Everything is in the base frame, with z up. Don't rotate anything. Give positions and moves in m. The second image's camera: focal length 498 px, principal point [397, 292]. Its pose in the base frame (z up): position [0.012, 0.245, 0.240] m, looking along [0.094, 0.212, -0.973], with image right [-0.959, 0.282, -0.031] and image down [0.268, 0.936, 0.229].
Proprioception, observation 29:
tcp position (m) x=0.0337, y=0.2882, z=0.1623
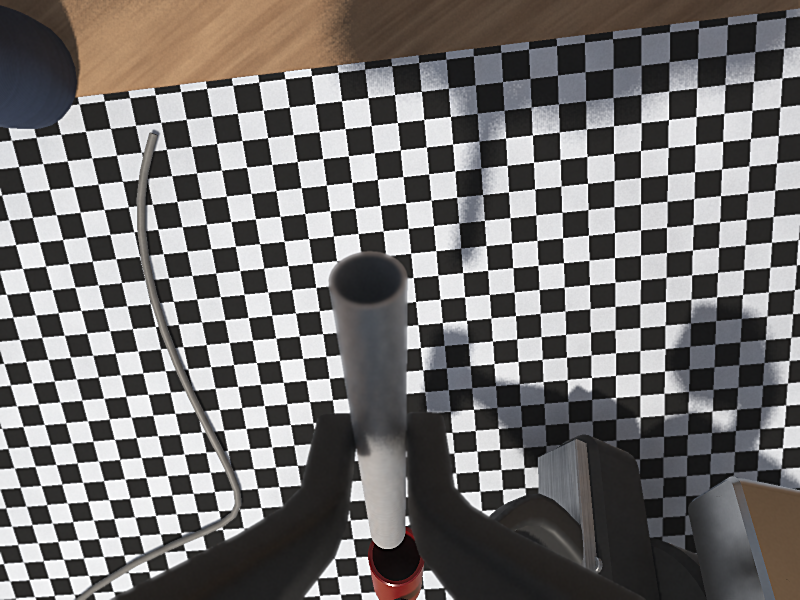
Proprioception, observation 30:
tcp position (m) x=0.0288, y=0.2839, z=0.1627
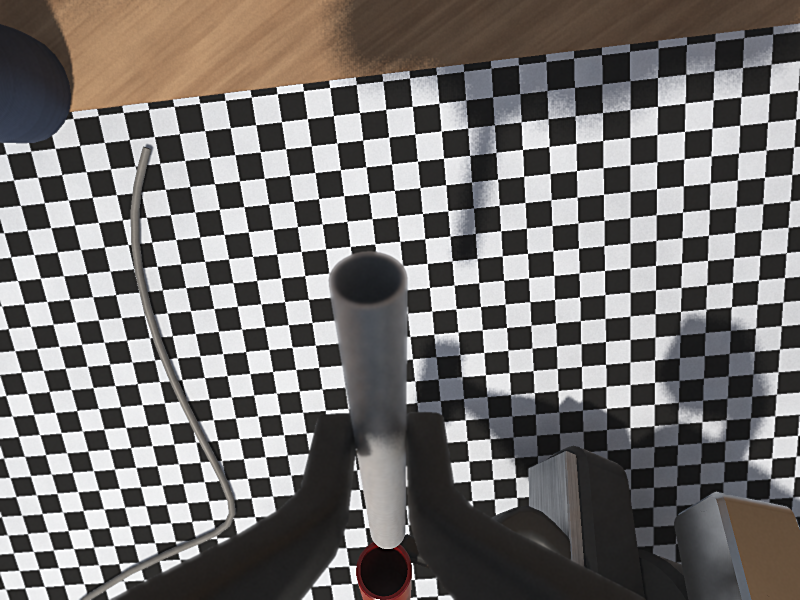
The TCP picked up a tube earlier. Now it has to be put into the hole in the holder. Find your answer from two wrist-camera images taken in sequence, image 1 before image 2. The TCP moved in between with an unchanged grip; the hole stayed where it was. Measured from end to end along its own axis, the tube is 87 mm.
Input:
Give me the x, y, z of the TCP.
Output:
x=0.0288, y=0.2839, z=0.1627

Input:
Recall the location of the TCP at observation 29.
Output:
x=0.0337, y=0.2882, z=0.1623
